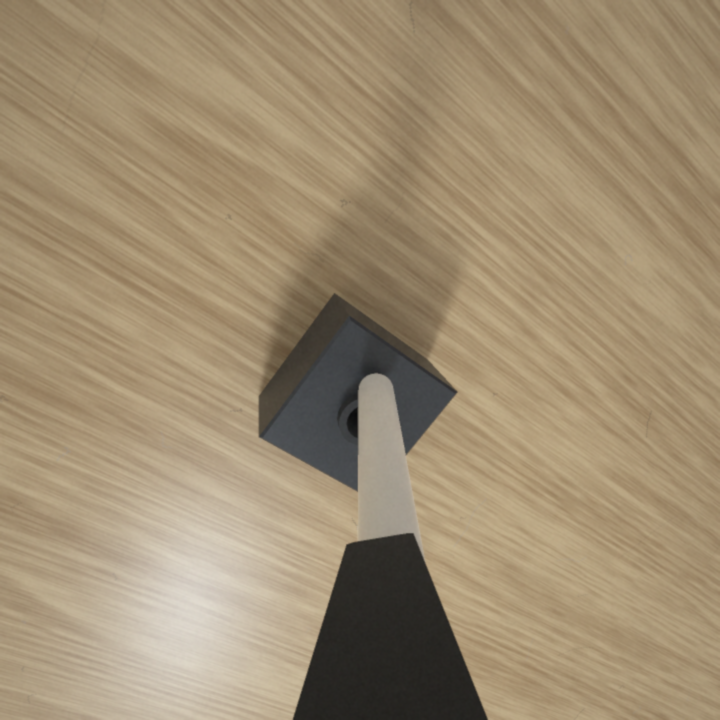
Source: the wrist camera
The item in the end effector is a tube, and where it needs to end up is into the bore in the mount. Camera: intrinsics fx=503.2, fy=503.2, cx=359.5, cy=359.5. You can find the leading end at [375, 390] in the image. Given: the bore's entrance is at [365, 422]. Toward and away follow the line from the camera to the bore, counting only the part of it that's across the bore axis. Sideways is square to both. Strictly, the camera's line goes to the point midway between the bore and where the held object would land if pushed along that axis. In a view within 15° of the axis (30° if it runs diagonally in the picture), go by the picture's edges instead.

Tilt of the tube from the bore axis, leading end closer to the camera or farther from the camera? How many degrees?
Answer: 7 degrees farther
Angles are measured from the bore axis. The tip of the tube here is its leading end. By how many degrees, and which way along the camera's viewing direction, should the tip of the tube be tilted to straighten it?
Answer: 7° toward the camera
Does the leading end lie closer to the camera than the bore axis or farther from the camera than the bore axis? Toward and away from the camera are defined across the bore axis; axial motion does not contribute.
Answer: closer
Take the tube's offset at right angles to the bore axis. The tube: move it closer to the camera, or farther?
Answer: Farther
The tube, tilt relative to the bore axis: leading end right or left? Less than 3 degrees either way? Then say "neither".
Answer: right
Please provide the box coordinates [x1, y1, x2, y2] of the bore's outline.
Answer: [346, 404, 384, 439]
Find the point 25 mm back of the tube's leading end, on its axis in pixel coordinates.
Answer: [378, 420]
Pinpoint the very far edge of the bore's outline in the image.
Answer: [372, 436]
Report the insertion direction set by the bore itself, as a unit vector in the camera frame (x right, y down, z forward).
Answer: [-0.19, -0.34, 0.92]
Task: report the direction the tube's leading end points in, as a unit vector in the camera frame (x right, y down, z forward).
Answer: [0.00, -0.29, 0.96]
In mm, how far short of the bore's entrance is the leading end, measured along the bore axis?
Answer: 1.3 mm
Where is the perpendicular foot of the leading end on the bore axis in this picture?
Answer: [366, 423]
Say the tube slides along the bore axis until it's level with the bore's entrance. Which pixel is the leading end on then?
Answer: [375, 388]
